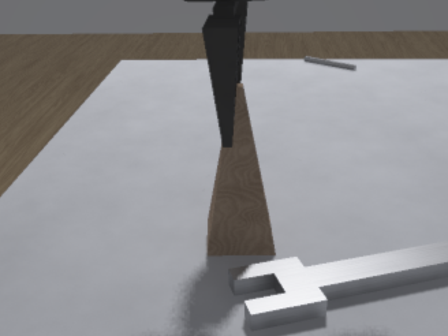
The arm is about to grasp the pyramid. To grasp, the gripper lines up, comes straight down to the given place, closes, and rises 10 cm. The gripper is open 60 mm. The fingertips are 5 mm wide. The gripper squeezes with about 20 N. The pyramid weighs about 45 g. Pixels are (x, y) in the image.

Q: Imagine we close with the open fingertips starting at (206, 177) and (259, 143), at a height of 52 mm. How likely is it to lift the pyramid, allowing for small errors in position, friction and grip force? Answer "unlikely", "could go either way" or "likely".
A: could go either way
